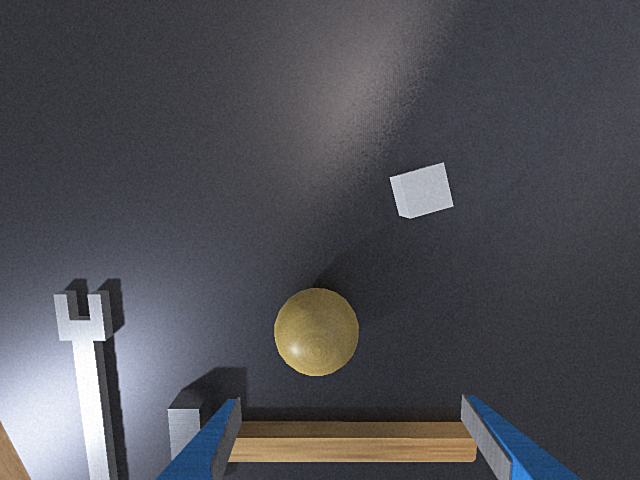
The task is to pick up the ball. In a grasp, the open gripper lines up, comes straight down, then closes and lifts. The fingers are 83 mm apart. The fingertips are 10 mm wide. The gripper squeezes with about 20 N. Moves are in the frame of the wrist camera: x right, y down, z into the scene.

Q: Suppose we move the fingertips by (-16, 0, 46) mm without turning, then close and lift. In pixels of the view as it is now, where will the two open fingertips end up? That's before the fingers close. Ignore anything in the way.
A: (232, 362) and (390, 360)

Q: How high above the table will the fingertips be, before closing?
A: 62 mm

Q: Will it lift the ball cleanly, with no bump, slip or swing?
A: No.

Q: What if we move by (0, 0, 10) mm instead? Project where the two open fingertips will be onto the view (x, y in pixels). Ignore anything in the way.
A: (247, 396) and (450, 393)

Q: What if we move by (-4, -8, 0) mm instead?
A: (231, 388) and (451, 385)

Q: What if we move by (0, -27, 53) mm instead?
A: (265, 307) and (417, 305)

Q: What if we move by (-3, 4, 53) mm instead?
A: (259, 363) and (411, 361)
